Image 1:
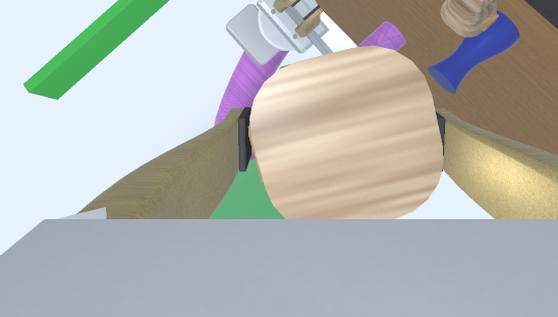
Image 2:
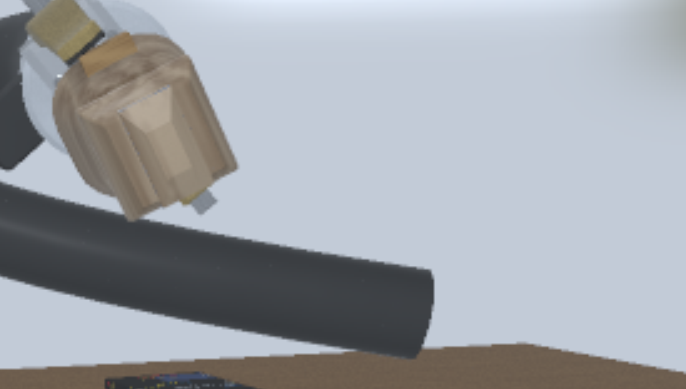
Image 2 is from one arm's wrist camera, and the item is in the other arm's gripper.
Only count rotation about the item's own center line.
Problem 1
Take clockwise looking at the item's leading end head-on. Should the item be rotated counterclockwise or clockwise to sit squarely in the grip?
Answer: counterclockwise

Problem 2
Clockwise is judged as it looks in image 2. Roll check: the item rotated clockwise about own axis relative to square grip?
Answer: yes

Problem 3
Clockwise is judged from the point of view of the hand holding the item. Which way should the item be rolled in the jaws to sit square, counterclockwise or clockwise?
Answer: clockwise

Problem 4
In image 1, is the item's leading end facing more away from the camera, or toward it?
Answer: away
